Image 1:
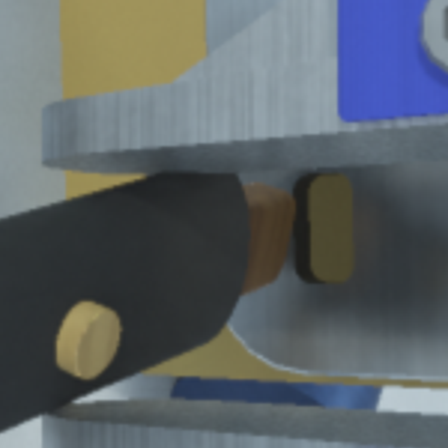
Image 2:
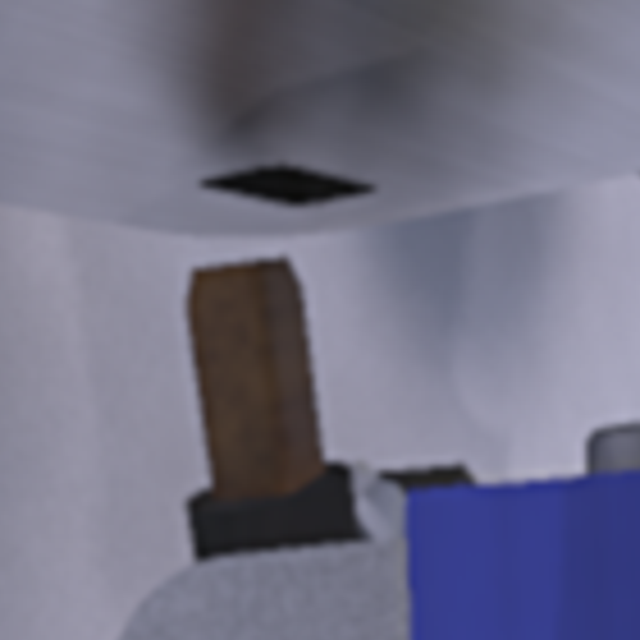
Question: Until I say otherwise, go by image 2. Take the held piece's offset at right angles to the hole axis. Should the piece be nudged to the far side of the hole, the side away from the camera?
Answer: No
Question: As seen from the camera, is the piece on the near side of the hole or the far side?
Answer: far
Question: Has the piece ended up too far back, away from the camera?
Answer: Yes
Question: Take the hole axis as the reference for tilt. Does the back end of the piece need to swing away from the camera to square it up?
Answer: No
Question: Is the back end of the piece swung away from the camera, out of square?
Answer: Yes
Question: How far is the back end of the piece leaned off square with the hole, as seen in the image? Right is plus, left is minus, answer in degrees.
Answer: 4°
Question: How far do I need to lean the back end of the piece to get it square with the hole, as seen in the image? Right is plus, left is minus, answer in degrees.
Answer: -4°
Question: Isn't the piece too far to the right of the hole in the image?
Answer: No
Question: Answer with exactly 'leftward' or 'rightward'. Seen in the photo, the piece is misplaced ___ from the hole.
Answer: leftward
